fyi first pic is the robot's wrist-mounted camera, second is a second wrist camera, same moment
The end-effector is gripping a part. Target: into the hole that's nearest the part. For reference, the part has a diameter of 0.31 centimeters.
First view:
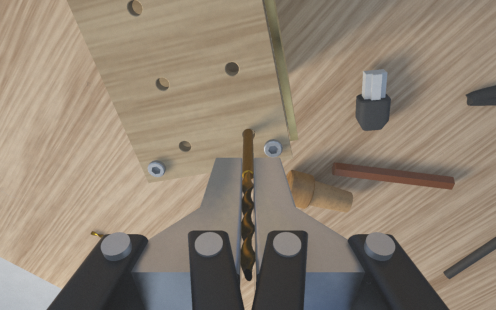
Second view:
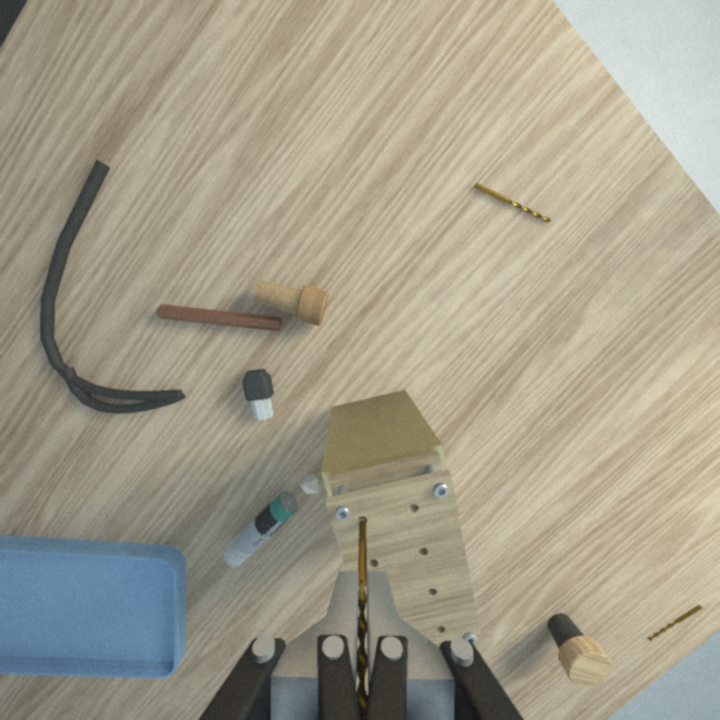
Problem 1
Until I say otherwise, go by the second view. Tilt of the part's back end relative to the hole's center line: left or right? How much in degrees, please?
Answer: Left, 3 degrees
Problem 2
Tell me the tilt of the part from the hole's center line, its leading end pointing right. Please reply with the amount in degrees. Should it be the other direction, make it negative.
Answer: +3
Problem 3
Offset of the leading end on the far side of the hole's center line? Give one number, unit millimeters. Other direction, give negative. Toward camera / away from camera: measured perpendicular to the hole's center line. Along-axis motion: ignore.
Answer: +0.9
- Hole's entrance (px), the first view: (249, 134)
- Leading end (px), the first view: (248, 132)
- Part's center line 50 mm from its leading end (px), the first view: (248, 244)
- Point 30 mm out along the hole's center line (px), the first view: (242, 189)
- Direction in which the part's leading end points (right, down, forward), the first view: [0.00, -0.48, 0.88]
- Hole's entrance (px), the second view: (362, 520)
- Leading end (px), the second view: (362, 522)
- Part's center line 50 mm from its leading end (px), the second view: (362, 685)
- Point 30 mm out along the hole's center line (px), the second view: (367, 594)
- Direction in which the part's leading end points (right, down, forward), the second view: [0.01, -0.21, 0.98]
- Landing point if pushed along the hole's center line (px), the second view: (362, 522)
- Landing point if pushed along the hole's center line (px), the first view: (248, 132)
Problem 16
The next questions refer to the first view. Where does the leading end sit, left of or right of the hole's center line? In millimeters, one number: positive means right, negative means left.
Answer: -0.4
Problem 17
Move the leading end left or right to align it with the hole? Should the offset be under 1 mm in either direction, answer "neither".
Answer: neither
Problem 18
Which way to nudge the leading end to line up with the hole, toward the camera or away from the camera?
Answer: Away
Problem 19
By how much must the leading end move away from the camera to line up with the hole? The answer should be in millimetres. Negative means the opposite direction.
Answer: +0.8
